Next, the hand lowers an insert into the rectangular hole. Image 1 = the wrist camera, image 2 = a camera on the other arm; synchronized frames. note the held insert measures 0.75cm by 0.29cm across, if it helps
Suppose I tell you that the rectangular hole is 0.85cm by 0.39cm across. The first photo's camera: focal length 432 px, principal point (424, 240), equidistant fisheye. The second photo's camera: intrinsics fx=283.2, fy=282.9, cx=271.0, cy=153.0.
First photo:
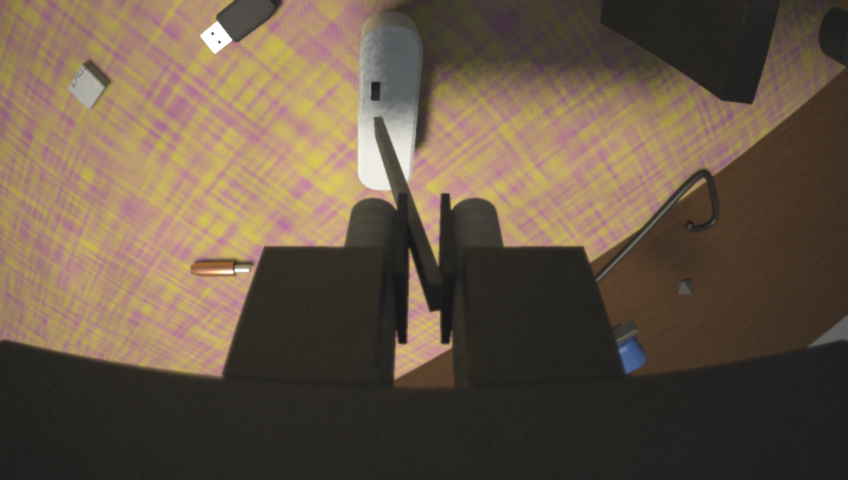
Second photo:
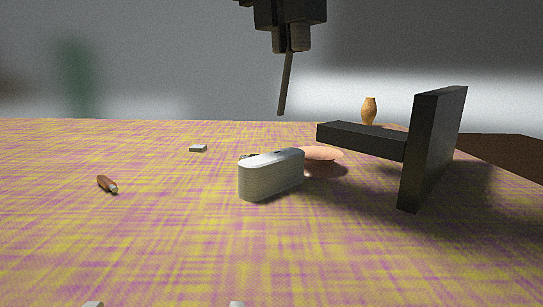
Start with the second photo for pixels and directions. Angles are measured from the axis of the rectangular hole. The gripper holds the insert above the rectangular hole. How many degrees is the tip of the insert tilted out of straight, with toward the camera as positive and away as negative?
-3°
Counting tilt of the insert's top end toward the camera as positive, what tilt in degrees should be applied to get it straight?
-3°
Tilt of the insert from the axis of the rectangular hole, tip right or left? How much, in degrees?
Left, 7°
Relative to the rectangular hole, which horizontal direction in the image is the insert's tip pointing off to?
Left
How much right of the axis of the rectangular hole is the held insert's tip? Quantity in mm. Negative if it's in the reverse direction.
1.6
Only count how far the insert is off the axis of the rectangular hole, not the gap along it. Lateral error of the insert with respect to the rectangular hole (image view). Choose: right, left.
Right
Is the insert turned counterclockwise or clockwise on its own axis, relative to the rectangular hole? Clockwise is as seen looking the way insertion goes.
Counterclockwise
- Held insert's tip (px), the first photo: (378, 127)
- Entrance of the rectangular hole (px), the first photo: (375, 91)
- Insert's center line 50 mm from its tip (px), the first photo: (407, 212)
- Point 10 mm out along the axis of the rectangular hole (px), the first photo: (375, 100)
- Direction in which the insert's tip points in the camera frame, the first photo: [-0.22, -0.62, 0.76]
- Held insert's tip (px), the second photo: (280, 115)
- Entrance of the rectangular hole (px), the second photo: (277, 151)
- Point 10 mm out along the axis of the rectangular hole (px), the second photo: (277, 142)
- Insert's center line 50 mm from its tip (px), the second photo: (288, 60)
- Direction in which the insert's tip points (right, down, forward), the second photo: [-0.14, 0.93, 0.34]
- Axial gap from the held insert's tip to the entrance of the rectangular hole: 36.6 mm
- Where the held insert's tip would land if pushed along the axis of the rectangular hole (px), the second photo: (279, 151)
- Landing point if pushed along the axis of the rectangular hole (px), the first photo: (377, 88)
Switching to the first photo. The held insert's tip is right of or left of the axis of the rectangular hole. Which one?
Right
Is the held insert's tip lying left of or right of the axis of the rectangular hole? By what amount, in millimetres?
Right, 0.8 mm
